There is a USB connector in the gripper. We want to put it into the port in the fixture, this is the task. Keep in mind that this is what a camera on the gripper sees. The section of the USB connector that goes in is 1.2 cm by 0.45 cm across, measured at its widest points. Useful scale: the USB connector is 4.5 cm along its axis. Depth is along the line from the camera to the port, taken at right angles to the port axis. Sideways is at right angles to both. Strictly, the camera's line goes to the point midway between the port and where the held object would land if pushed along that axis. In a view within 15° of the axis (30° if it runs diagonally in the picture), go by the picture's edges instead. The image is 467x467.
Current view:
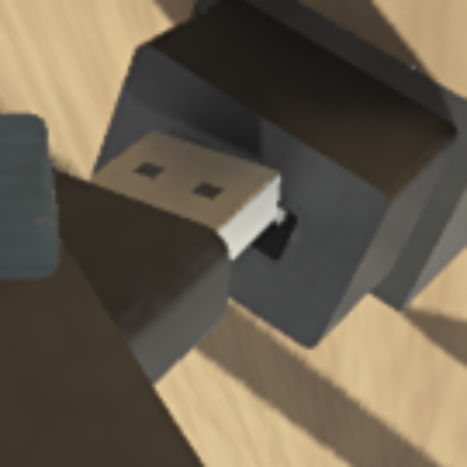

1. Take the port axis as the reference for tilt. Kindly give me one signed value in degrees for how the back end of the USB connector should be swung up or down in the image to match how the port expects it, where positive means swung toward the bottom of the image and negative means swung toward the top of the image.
-3°

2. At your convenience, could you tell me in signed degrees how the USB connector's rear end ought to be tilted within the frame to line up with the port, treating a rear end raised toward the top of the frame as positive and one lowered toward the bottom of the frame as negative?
+3°

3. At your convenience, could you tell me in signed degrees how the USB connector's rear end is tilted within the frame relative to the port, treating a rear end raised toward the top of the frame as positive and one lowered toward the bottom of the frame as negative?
-3°

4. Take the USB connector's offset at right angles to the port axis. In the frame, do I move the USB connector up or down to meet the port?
down

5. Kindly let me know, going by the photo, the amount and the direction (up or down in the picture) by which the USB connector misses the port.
Up, 2.4 mm

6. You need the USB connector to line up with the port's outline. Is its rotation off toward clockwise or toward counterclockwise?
It's off toward counterclockwise.
